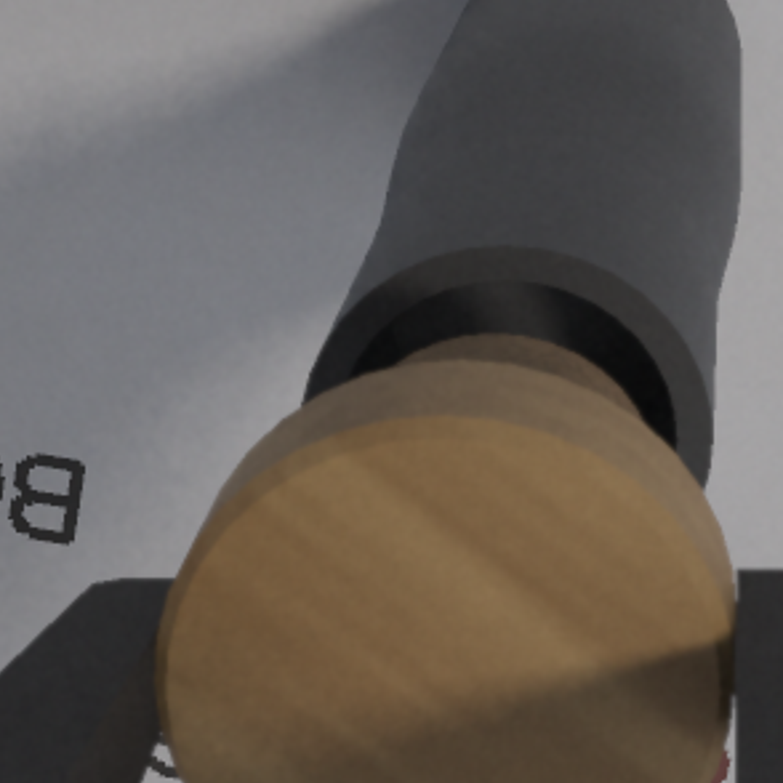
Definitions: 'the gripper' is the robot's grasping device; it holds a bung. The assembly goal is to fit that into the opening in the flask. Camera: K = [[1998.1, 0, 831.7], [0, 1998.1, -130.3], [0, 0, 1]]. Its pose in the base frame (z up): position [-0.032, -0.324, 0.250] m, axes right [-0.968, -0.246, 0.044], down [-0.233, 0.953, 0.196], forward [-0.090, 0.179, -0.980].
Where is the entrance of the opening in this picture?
[507, 439]

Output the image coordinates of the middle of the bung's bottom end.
[496, 484]

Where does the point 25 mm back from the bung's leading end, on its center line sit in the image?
[447, 680]

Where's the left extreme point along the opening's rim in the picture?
[339, 403]

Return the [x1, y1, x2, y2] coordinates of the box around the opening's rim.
[335, 280, 676, 593]

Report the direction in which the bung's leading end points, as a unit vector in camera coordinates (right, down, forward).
[-0.04, -0.20, 0.98]

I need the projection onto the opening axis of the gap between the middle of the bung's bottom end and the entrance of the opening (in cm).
0.68 cm

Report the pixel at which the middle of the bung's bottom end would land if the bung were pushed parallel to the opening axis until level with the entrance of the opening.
[506, 442]

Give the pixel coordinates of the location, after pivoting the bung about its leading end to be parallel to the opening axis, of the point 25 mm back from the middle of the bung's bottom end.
[449, 680]

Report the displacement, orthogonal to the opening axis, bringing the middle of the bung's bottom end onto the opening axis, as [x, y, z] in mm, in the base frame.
[0.0, -0.2, 0.0]

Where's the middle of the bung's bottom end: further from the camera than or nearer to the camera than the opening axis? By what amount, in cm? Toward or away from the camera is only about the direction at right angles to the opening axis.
further, 0.02 cm

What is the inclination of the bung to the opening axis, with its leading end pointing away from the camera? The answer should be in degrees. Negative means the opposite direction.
0.0

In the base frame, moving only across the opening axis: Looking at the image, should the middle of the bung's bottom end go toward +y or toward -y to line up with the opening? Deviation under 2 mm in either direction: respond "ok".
ok

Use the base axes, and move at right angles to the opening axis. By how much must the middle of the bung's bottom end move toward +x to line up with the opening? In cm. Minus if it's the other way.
0.00

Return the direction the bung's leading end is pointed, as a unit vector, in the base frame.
[0.00, 0.00, -1.00]
